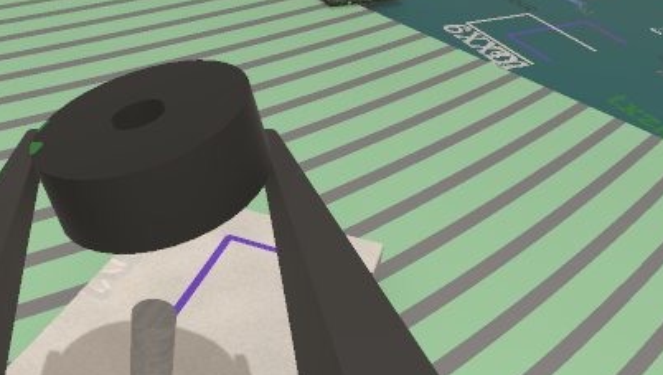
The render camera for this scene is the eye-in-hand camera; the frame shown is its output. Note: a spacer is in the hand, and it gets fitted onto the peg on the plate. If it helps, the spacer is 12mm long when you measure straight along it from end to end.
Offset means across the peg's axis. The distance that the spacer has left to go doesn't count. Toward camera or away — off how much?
3.0 mm away from the camera.
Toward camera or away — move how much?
3.0 mm toward the camera.
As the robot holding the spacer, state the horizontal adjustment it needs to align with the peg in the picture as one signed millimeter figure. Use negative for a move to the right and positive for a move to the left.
+0.7 mm
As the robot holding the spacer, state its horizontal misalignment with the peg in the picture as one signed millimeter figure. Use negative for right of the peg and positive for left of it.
-0.7 mm
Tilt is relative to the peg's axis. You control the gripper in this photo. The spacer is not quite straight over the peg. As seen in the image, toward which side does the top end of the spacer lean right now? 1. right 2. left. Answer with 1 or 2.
2
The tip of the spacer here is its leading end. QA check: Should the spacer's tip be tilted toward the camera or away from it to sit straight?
The tip should be tilted 2° away from the camera.
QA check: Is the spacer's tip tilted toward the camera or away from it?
The tip is tilted 2° toward the camera.
